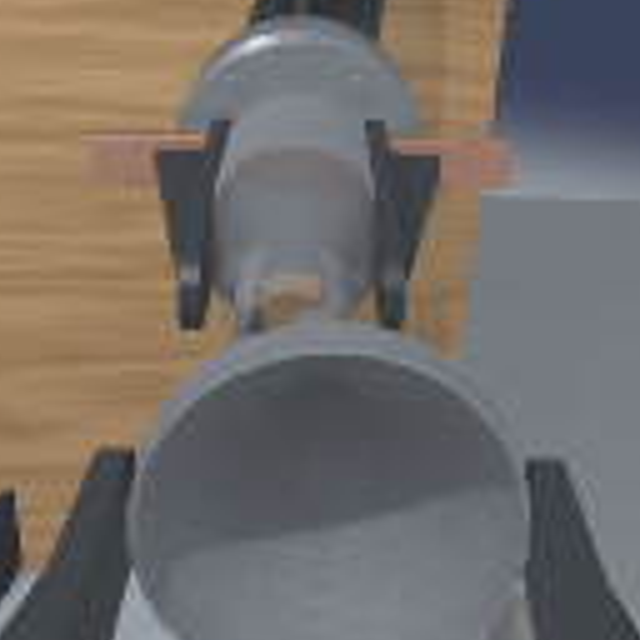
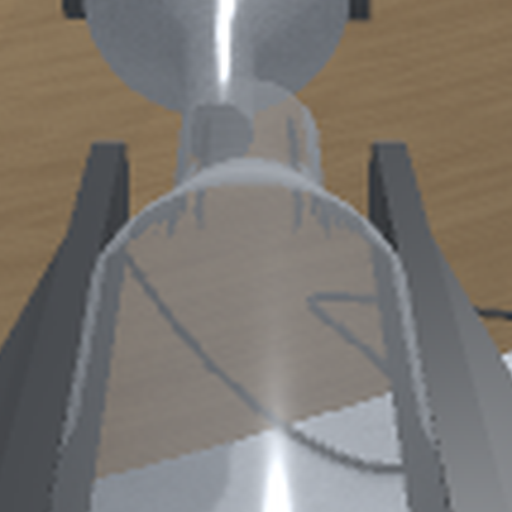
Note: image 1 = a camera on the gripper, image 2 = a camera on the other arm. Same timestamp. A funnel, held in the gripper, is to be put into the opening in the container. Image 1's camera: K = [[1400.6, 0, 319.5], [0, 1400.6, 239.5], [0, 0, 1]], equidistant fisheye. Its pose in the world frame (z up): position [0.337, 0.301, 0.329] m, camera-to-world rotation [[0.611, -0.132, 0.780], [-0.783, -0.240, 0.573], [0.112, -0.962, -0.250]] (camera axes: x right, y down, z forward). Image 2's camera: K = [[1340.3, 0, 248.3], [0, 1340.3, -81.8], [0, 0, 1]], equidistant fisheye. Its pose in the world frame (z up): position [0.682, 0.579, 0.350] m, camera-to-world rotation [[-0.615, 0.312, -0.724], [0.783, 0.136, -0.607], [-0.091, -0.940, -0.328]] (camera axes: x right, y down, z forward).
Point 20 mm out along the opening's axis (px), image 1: (287,372)
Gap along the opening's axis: 3 mm
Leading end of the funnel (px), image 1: (316,337)
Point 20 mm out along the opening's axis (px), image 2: (248,91)
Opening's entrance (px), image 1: (289,331)
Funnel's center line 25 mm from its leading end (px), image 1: (320,390)
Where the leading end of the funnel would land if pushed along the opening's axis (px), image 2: (217,141)
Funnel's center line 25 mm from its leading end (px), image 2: (217,73)
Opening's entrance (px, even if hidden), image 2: (248,141)

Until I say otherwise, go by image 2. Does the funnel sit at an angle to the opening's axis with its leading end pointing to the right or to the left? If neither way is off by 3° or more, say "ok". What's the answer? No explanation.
ok

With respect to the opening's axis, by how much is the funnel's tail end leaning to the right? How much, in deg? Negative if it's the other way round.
-1
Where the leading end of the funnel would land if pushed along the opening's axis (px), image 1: (316,332)

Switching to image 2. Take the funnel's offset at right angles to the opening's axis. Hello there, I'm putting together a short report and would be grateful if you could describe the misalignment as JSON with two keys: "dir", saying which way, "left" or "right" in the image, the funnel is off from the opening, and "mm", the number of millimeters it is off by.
{"dir": "left", "mm": 5}

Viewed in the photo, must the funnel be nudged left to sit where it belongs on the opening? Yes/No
No
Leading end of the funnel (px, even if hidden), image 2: (217,134)

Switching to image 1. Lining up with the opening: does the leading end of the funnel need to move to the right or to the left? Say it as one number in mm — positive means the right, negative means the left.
-5

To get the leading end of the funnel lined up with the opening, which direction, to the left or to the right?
Left

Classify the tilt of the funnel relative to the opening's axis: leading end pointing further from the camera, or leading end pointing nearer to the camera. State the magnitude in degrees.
0°
